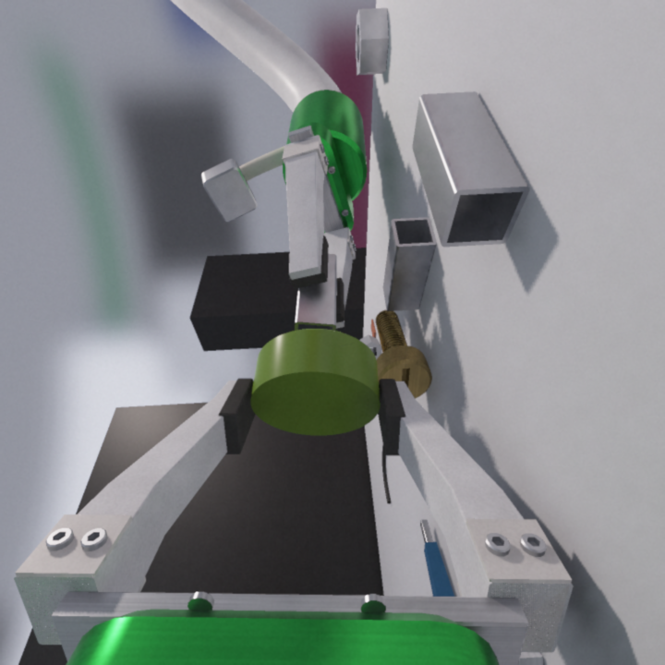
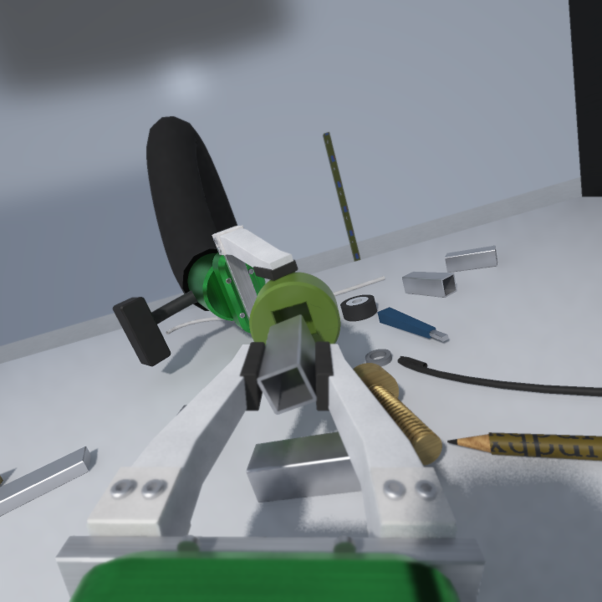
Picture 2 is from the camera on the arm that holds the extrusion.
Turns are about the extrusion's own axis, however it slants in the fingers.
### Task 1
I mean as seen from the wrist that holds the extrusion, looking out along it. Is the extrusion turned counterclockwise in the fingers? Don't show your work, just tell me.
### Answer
Yes
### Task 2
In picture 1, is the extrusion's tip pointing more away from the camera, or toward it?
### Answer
Toward
